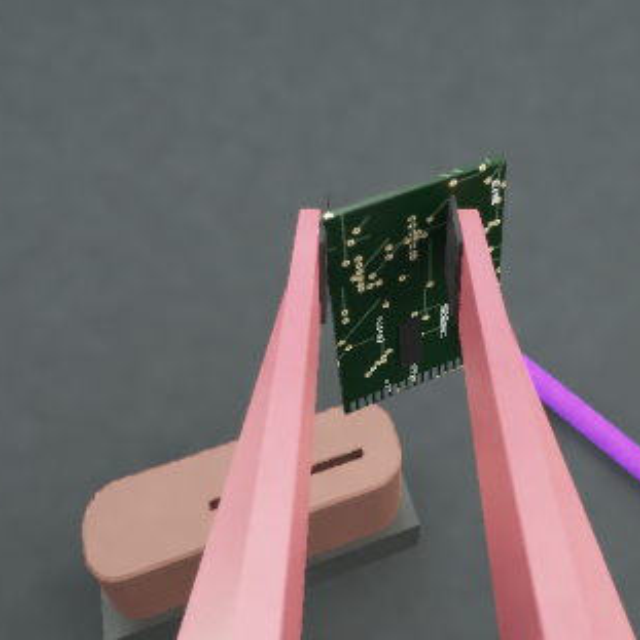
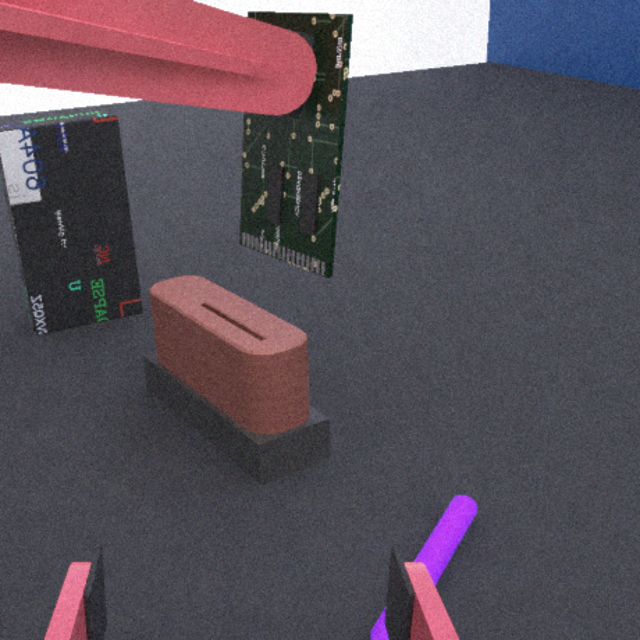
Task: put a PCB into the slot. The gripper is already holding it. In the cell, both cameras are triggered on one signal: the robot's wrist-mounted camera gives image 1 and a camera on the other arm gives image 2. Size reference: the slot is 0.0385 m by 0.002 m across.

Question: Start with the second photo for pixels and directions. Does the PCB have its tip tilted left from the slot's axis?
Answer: yes
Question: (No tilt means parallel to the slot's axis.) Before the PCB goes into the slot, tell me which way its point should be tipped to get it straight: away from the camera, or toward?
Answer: Away
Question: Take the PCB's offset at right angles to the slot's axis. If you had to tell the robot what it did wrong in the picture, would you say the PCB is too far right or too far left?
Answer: I'd say it's too far right.
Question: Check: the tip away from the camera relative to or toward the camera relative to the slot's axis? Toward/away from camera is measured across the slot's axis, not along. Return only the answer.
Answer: toward
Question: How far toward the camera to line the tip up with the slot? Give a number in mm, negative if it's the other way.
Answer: -29
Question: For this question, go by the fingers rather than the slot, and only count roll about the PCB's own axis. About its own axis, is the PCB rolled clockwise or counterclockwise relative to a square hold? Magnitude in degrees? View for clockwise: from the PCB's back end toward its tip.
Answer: 23° counterclockwise
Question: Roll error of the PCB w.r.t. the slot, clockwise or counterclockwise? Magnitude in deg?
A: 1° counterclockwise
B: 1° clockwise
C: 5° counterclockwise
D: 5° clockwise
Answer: C
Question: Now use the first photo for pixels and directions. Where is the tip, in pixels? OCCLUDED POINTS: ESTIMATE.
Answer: (420, 380)
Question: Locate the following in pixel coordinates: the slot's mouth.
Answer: (288, 477)
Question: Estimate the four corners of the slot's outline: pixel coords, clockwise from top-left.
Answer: (209, 501), (361, 447), (364, 455), (210, 509)
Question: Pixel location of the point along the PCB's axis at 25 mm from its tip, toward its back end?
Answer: (419, 310)
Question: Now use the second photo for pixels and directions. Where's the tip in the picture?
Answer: (283, 260)
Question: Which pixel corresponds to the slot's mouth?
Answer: (231, 319)
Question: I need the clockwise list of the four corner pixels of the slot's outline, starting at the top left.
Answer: (199, 303), (204, 302), (266, 338), (261, 340)
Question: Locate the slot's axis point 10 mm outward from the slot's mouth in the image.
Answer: (228, 290)
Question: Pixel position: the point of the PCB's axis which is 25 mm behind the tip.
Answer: (288, 166)
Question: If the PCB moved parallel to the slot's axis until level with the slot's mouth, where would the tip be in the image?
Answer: (287, 356)
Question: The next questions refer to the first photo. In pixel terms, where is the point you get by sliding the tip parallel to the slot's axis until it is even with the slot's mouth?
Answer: (418, 437)
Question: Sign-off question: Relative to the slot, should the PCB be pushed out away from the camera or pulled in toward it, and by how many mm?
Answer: In toward the camera, 7 mm
